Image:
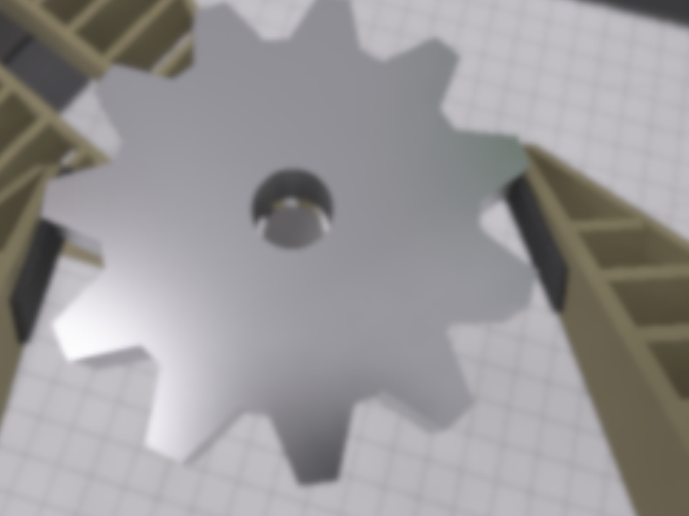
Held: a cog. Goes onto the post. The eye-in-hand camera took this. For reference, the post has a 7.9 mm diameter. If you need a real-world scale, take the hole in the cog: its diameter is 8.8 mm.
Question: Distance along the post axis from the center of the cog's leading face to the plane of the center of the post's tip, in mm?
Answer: Hard to tell from nearly end-on: probably 0 to 11 mm. A side view would help.

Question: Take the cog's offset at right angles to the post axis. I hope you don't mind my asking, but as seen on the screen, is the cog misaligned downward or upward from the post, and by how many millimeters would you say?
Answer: Downward, 1.5 mm

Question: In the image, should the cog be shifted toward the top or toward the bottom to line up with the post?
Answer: Toward the top

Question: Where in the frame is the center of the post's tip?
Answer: (293,235)

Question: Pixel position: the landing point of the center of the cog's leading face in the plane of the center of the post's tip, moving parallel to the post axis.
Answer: (293,247)

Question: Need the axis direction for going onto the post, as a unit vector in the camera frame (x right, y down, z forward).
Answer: [-0.03, 0.43, 0.90]

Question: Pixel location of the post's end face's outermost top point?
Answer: (293,205)

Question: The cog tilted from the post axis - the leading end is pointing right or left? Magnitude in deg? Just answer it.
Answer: 0°

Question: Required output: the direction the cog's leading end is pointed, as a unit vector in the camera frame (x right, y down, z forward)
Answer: [-0.03, 0.43, 0.90]

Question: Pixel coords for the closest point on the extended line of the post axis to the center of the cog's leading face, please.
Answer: (292,222)

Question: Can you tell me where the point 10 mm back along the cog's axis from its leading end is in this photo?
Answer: (292,214)

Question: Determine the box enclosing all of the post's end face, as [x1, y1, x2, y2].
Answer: [262, 205, 324, 267]
